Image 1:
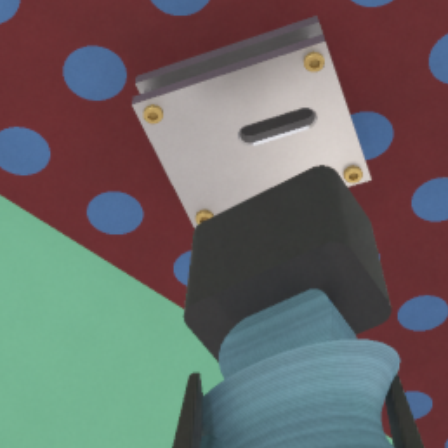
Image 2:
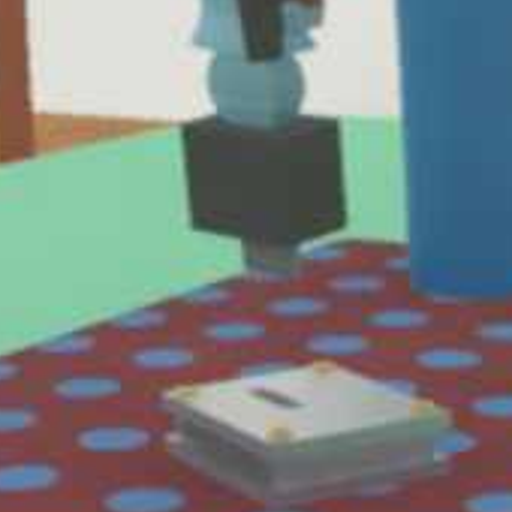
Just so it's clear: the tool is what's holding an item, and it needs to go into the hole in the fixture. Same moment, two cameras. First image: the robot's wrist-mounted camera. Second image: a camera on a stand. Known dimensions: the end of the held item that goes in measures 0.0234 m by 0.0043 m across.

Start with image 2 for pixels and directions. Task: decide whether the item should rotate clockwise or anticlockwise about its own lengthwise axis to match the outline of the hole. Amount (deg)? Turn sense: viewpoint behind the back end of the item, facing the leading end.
clockwise, 13°

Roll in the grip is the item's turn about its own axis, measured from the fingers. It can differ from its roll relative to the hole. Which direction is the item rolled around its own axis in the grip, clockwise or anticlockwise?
anticlockwise

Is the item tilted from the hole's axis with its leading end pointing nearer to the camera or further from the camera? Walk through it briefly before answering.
If it were straight, the item would be seen about 78° from end-on
It's seen about 73° from end-on
Its back end leans 78 - 73 = 5° nearer to the camera, so its leading end points further from the camera
So: further

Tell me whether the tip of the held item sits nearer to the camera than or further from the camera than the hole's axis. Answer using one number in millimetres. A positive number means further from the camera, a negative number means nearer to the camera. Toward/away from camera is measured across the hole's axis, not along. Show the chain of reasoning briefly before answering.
Image 2: leading end at (272, 272), hole at (276, 397)
Image 1: leading end at (279, 201), hole at (277, 127)
Let g be the gap along the axis, d the offset away from image 2's camera, and s the offset to the right in image 2
s ≈ -0.2 mm
In image 2 it looks 36.9 mm out along the axis: 0.96 g + 0.27 d = 36.9
In image 1 it looks -2.9 mm across the axis (right is positive): 0.94 d - 0.34 s = -2.9
Solving: g = 39.3 mm, d = -3.2 mm
So: -3.2

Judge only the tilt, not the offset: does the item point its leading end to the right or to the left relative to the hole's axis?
right

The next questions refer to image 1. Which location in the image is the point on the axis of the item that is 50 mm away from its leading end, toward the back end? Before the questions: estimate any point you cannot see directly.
(286, 330)

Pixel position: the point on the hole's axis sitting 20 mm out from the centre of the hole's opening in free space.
(283, 162)

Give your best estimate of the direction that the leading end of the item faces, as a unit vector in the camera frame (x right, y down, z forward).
[0.06, -0.43, 0.90]

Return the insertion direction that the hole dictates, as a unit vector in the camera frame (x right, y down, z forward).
[-0.01, -0.49, 0.87]

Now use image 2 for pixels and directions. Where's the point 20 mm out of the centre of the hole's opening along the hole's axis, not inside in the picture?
(274, 332)

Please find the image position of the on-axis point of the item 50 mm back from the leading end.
(257, 105)

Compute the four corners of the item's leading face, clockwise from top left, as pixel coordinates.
(242, 268), (252, 265), (302, 276), (292, 279)

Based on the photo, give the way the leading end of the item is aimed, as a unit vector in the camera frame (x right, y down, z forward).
[0.10, 0.93, 0.36]

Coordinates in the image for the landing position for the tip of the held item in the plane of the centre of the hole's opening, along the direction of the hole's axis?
(275, 400)

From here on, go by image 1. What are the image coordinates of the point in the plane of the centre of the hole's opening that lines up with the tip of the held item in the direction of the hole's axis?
(268, 125)

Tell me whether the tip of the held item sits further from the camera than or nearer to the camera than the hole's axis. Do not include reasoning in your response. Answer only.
nearer

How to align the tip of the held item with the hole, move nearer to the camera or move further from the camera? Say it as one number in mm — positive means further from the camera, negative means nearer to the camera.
1.3
